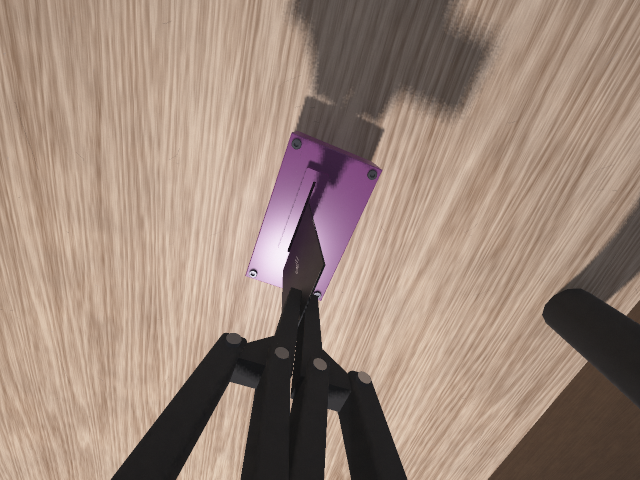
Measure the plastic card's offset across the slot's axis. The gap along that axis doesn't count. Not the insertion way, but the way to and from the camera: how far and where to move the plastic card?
14 mm closer to the camera
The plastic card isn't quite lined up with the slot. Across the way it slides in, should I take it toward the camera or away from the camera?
toward
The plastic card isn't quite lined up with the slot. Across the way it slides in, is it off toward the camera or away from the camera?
away
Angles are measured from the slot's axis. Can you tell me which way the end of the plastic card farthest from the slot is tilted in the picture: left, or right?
Right
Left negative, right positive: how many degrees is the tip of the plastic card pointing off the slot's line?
-7°
